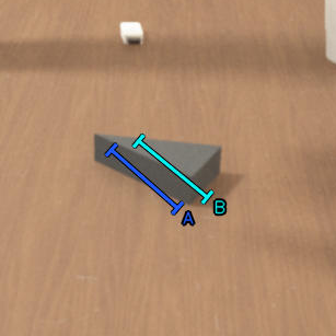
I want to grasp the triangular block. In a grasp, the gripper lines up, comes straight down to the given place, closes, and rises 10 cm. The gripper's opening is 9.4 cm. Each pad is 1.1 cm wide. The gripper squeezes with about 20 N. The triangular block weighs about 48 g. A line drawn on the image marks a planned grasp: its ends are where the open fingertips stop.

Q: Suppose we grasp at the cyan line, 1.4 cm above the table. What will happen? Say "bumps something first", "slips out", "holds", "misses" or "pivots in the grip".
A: holds
